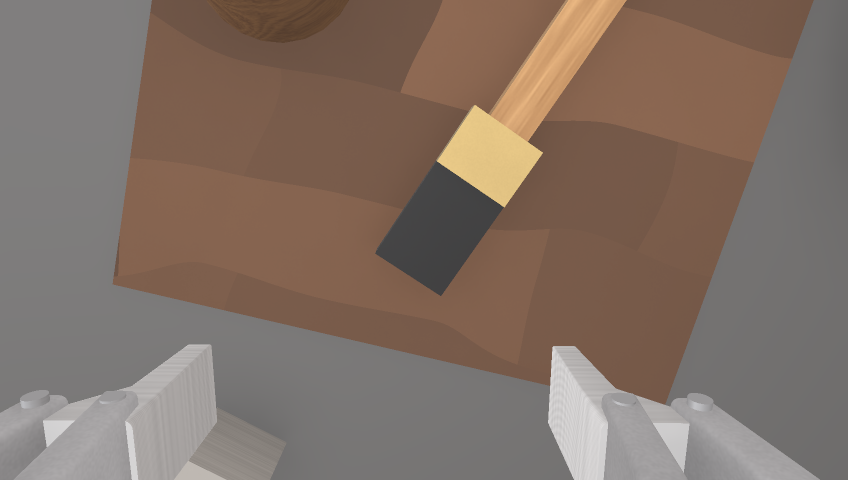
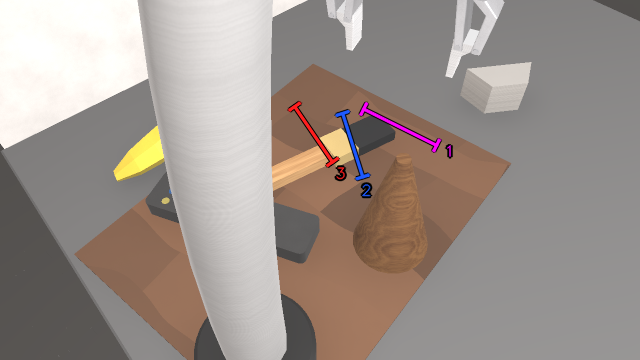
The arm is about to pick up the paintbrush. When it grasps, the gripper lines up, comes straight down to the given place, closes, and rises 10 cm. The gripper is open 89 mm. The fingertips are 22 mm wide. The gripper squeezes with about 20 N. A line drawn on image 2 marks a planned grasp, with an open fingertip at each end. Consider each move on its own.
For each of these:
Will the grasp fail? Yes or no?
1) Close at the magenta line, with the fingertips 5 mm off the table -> Yes
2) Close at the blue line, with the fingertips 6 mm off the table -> No
